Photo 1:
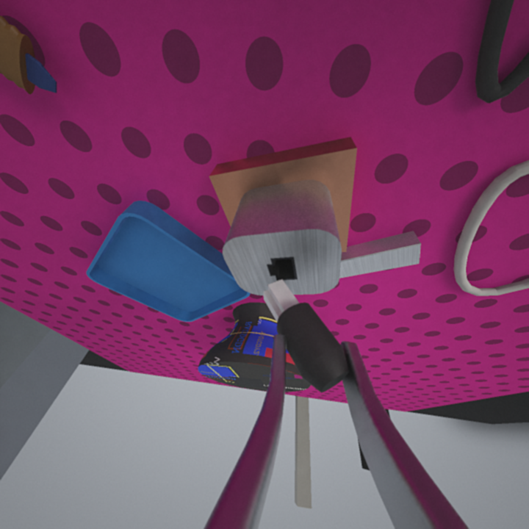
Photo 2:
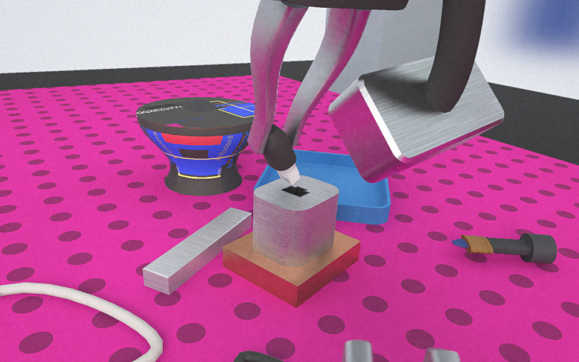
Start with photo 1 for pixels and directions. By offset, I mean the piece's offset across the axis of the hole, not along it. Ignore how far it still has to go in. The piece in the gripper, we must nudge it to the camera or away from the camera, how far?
To the camera, 9.5 mm.
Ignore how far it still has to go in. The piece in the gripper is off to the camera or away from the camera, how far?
Away from the camera, 9.5 mm.
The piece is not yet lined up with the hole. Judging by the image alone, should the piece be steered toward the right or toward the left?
Toward the right
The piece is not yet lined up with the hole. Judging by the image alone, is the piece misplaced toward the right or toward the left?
Toward the left
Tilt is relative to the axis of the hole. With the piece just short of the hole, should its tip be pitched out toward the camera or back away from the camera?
Out toward the camera
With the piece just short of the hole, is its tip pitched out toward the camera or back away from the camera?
Back away from the camera
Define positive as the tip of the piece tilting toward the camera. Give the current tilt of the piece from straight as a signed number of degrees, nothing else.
-6
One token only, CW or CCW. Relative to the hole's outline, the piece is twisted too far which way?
CW
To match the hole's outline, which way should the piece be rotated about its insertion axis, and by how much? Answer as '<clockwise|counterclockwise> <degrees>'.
counterclockwise 12
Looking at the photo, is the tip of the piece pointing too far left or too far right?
It's pointing too far left.
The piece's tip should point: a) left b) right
b
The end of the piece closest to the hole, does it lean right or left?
It leans left.
